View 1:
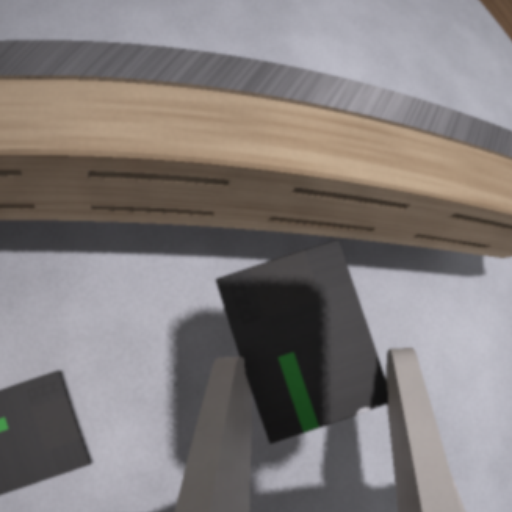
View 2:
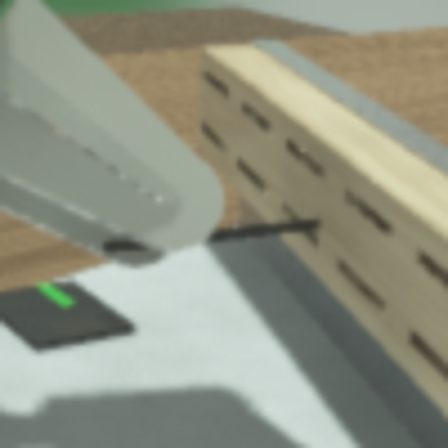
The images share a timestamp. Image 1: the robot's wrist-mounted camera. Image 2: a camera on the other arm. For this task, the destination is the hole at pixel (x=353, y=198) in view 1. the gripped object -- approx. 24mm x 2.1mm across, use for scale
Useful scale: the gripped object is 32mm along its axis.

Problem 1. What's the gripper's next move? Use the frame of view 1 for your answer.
Tilt the gripped object's back end 16 deg left and 6 deg towards the camera, pivoting on its leading end. Turn it 20 deg clockwise, as seen from its back end. Move the gripped object 15.0 mm right and 1.1 mm towards the camera. Then push it straight in.
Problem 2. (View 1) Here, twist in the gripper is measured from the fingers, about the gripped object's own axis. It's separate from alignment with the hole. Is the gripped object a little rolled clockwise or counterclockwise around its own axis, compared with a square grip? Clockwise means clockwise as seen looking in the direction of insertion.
Clockwise
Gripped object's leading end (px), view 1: (276, 259)
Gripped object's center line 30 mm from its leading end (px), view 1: (328, 412)
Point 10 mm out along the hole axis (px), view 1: (357, 247)
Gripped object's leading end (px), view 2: (284, 226)
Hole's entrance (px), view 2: (367, 212)
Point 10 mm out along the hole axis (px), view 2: (315, 213)
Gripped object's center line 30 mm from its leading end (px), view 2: (143, 243)
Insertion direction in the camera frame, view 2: [0.91, -0.02, 0.41]
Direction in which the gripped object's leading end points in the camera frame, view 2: [0.76, -0.10, 0.65]
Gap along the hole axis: 11.1 mm
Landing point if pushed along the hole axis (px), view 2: (339, 225)
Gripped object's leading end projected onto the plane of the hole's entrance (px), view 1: (275, 204)
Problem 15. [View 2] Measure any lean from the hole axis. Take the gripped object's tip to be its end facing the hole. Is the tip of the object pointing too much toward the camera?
No
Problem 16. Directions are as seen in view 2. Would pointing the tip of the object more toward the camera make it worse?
No
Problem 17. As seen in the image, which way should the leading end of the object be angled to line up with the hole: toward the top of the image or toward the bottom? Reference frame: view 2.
bottom
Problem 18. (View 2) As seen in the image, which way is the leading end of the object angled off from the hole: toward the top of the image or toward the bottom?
top
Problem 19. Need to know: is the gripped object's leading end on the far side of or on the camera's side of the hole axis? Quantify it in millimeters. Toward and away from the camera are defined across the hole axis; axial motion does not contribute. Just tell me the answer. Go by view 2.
Far side, 14.8 mm
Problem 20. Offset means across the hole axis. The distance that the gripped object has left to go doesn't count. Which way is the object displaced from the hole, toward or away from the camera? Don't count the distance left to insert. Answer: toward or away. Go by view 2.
away
